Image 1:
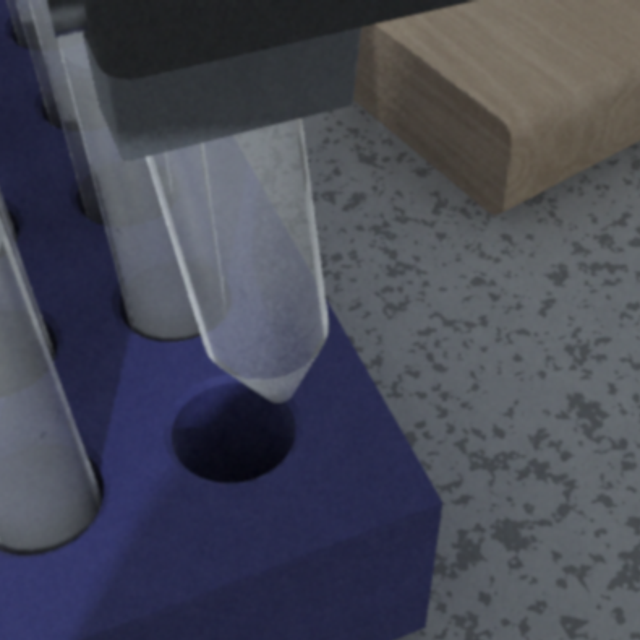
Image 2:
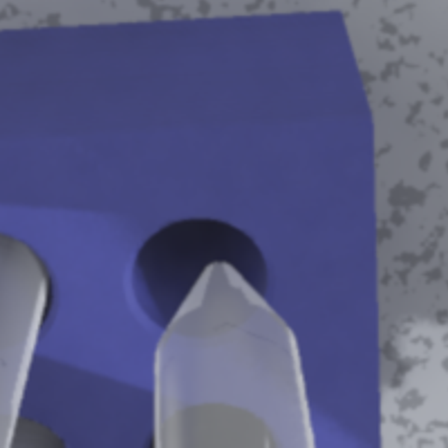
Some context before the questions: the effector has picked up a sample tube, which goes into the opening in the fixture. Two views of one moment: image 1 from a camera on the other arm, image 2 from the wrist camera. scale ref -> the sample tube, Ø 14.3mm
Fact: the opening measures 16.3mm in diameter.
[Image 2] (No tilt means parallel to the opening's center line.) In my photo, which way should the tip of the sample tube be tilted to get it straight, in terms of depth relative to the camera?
Away from the camera

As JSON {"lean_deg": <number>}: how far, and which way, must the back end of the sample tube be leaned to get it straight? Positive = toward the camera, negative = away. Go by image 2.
{"lean_deg": 5}

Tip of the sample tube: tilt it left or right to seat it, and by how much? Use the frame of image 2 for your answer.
Right by 3°

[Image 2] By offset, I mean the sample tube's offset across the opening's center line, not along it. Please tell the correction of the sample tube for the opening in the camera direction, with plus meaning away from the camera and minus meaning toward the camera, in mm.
+6.1 mm

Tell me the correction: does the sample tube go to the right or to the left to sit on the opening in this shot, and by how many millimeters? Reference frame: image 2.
To the left, 2.2 millimeters

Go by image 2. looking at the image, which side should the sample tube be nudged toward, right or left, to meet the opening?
left
